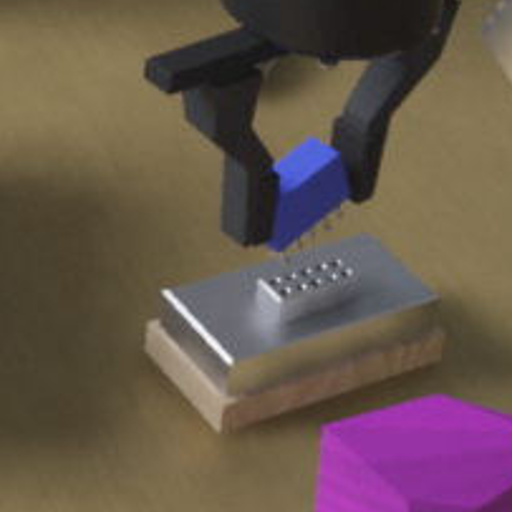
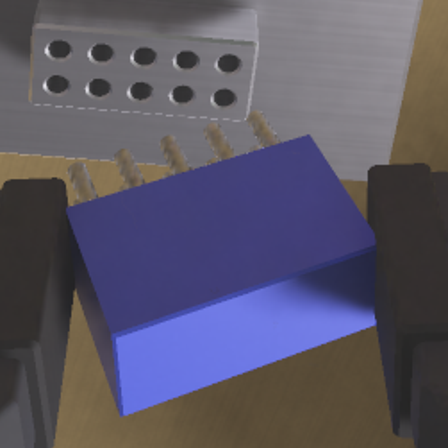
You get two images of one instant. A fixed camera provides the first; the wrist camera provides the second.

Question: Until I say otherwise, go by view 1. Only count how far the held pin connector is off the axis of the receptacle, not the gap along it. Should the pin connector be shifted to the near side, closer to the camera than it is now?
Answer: No
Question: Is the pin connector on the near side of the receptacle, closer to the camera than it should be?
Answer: Yes
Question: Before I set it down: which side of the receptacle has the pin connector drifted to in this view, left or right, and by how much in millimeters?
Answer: Left, 2.5 millimeters
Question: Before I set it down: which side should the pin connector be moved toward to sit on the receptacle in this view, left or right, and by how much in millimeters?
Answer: Right, 2.5 millimeters
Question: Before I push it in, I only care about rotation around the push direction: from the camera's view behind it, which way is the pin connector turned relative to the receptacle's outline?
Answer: Counterclockwise
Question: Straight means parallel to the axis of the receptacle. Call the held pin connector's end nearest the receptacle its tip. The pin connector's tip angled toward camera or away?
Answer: away
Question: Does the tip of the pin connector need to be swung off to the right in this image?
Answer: No.
